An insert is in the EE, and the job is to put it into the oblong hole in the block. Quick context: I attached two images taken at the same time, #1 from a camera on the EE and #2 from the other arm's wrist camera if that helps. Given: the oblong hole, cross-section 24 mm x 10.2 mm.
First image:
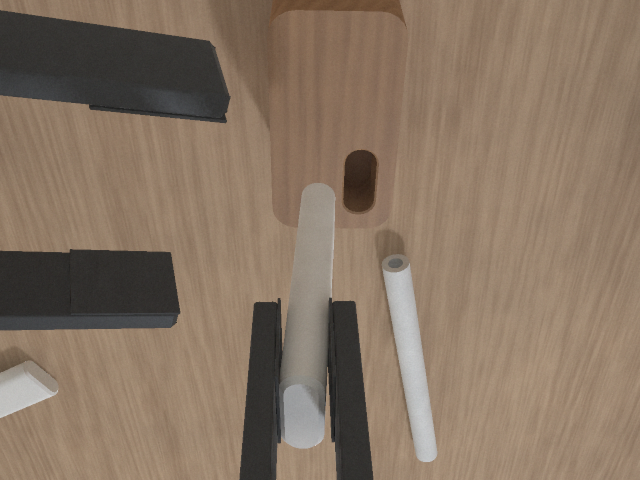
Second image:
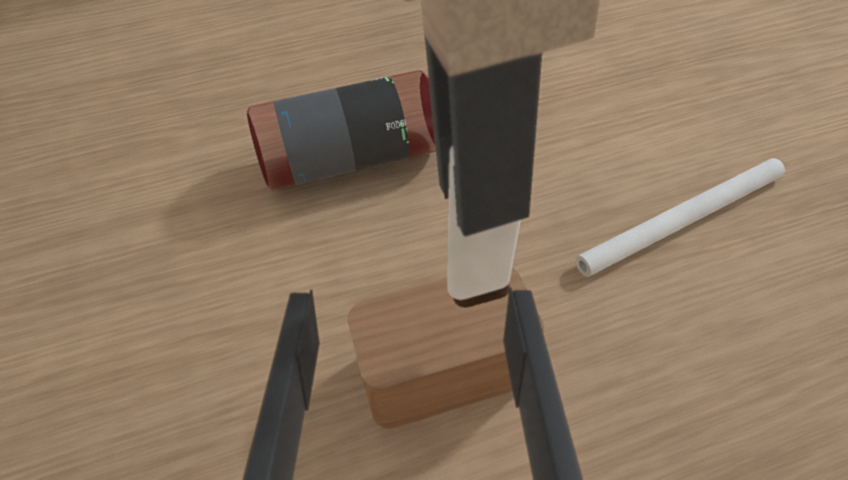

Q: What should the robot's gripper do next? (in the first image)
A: Swing the insert's tail end 3 degrees right, pivoting on its tip. Move the insert 12.9 mm right and 8.1 mm farther from the camera. Then slide it straight in.
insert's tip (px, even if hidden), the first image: [318, 214]
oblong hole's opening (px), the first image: [359, 182]
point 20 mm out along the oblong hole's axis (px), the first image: [362, 219]
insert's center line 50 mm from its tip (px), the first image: [307, 343]
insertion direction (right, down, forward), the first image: [0.00, -0.62, 0.79]
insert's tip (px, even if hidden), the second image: [478, 284]
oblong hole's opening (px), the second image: [481, 292]
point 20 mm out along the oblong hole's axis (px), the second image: [483, 263]
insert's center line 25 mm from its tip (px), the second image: [482, 244]
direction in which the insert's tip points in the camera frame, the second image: [0.02, 0.58, 0.81]
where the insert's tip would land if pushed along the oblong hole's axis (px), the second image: [475, 323]
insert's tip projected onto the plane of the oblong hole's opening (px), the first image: [318, 163]
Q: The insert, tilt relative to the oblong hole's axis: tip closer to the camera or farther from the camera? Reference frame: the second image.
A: farther
